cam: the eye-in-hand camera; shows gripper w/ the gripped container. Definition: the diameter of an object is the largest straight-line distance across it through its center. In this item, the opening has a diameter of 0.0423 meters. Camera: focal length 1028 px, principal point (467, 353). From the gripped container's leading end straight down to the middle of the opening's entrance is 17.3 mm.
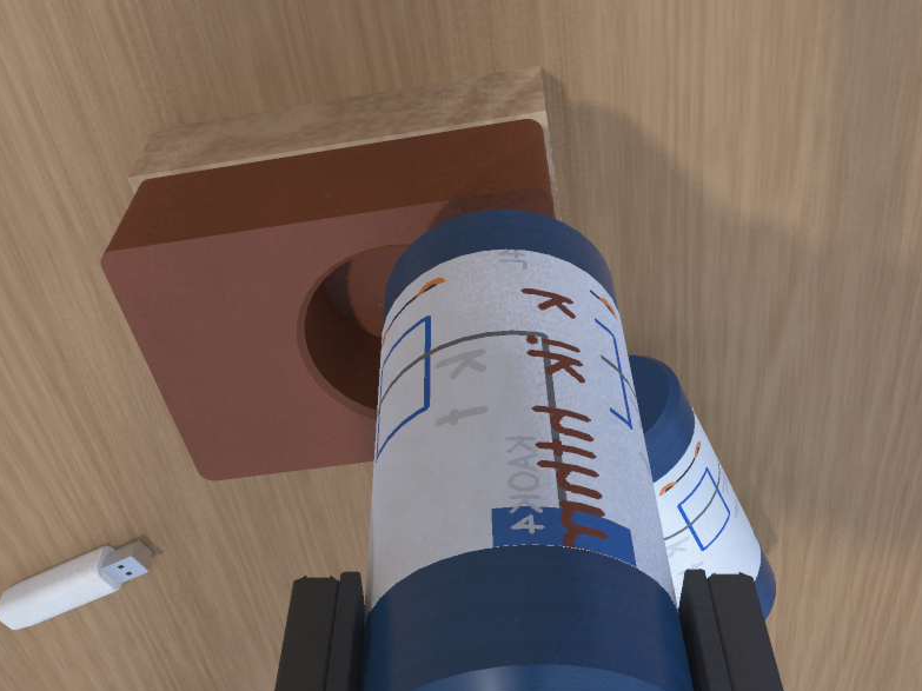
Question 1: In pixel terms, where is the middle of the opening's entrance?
(410, 340)
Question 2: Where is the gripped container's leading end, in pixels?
(499, 297)
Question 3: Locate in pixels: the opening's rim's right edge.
(517, 343)
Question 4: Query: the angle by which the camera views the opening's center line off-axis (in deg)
38°
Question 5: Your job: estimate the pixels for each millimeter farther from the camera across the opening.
4.0
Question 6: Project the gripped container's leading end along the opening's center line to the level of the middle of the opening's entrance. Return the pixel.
(497, 243)
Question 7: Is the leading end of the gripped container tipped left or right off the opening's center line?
left
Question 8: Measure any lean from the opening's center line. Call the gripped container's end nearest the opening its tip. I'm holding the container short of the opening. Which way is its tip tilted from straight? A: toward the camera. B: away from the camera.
A
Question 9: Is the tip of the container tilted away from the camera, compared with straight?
No
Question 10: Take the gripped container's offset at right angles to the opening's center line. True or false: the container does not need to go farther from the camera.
False
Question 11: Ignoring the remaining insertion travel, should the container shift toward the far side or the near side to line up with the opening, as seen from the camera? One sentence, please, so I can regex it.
It should shift toward the far side.
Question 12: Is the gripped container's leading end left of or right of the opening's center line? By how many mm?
right, 16 mm
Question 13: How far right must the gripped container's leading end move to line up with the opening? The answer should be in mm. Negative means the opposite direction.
-16
